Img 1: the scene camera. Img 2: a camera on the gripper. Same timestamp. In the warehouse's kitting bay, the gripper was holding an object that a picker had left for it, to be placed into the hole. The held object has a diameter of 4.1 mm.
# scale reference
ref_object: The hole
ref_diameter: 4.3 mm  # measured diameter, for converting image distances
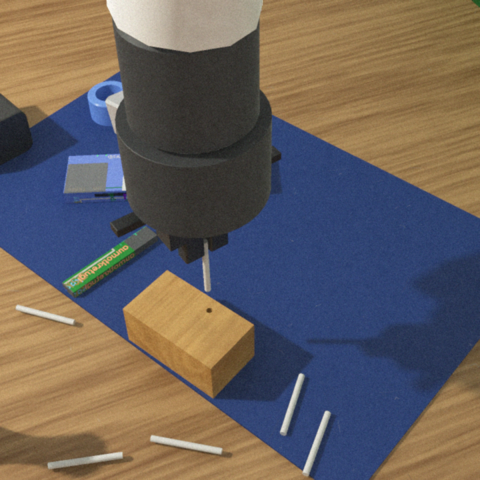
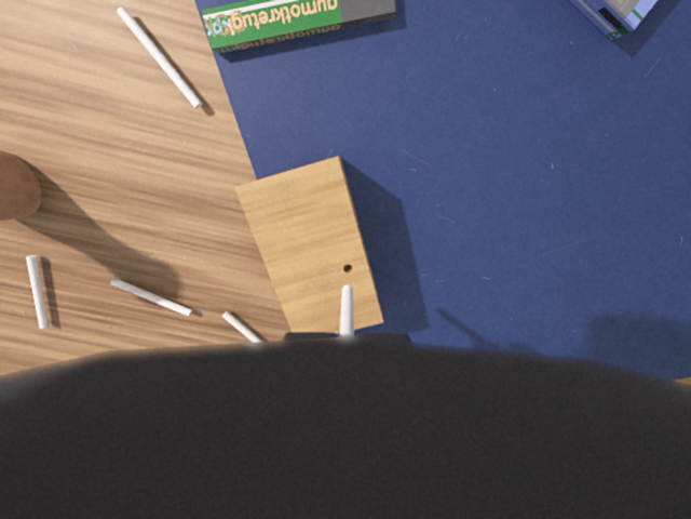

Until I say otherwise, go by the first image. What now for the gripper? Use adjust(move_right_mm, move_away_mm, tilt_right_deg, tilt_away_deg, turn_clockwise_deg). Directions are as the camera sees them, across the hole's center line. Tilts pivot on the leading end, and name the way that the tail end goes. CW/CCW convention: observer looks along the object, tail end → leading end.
adjust(0.0, 0.0, 0, 0, 0)
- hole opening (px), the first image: (209, 310)
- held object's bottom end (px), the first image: (207, 289)
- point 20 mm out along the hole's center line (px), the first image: (207, 291)
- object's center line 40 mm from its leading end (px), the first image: (204, 248)
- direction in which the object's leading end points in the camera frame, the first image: [0.02, 0.68, 0.73]
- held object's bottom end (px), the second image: (347, 289)
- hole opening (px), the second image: (347, 268)
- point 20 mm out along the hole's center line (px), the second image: (347, 287)
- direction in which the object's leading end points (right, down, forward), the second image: [0.00, -0.33, 0.94]
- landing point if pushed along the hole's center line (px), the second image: (347, 268)
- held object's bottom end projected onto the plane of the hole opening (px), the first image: (209, 310)
